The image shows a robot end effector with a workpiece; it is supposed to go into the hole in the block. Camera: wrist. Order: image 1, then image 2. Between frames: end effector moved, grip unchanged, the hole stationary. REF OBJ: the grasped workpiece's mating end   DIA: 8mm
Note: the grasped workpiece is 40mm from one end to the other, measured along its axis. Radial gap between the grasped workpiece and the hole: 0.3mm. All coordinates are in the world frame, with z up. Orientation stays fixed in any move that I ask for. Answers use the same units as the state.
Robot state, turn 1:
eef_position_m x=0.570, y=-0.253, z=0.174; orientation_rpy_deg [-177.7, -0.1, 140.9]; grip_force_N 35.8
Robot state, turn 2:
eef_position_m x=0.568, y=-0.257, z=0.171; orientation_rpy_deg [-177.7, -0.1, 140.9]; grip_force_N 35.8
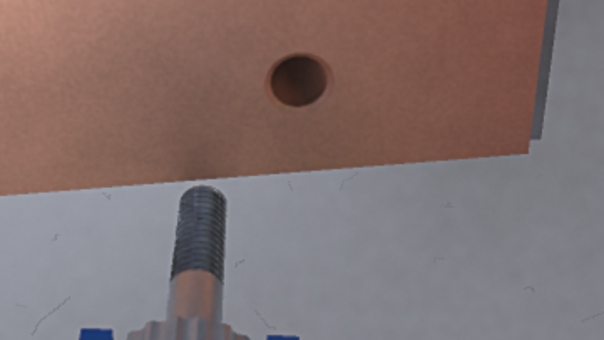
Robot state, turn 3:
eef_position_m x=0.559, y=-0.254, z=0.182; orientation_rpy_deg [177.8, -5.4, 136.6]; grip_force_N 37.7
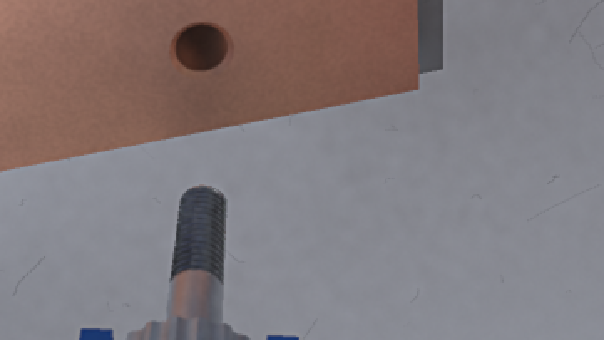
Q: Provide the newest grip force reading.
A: 37.7 N
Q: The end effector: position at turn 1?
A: x=0.570, y=-0.253, z=0.174
